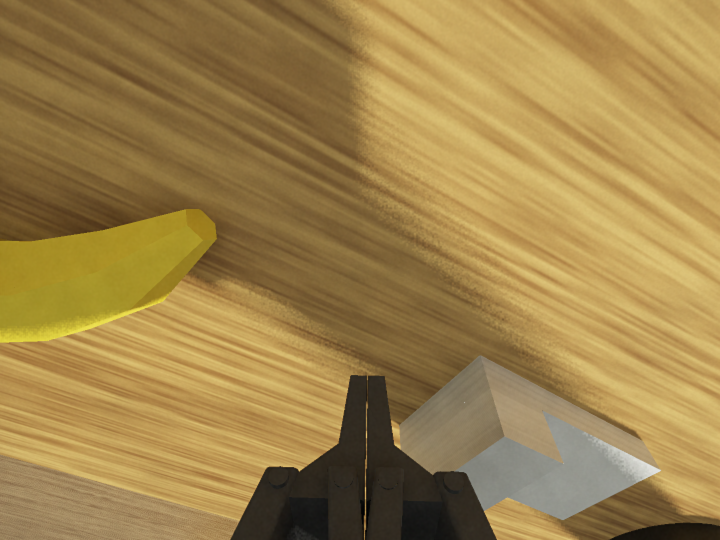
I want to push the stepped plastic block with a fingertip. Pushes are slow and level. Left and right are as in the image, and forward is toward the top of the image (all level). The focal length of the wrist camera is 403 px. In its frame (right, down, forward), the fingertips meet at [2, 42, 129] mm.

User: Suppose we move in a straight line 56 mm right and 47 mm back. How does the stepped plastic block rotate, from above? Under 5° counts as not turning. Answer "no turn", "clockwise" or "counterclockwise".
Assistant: no turn

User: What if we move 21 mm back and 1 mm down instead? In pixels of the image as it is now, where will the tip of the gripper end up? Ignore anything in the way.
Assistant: [366, 439]

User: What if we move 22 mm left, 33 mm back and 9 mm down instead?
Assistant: [308, 436]

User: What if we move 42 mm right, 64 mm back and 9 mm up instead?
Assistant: [473, 530]
